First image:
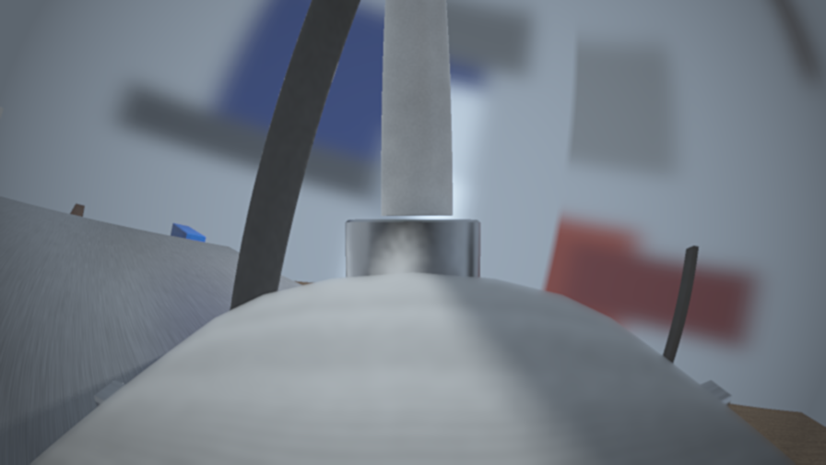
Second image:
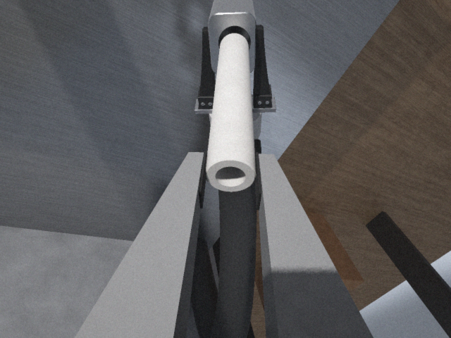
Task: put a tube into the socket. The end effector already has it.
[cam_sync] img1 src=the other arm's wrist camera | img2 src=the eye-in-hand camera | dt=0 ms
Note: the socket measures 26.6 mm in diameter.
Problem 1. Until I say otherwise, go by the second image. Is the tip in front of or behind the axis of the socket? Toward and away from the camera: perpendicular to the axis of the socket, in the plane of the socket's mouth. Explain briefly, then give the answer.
The second image: tip at [234, 48], socket at [234, 43]
The first image: tip at [417, 215], socket at [418, 222]
Let g be the gap along the axis, d the offset away from the second image's camera, and s the offset to the right in the second image
s ≈ -0.2 mm
In the second image it looks 3.7 mm out along the axis: 0.33 g + 0.94 d = 3.7
In the first image it looks 2.1 mm out along the axis: 1.0 g + 0.03 d = 2.1
Solving: g = 2.0 mm, d = 3.2 mm
Answer: Behind
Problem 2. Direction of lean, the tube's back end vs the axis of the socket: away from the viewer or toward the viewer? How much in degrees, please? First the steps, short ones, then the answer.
If it were straight, the tube would be seen about 20° from end-on
It's seen about 23° from end-on
Its back end leans 23 - 20 = 3° away from the viewer, so its tip points toward the viewer
Answer: 3° away
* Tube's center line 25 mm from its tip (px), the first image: [416, 141]
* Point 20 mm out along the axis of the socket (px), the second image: [234, 52]
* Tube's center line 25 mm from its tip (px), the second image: [233, 62]
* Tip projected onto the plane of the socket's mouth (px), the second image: [234, 47]
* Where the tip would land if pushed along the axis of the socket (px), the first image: [417, 221]
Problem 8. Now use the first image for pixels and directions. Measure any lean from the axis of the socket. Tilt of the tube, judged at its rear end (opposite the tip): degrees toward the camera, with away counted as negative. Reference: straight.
2°
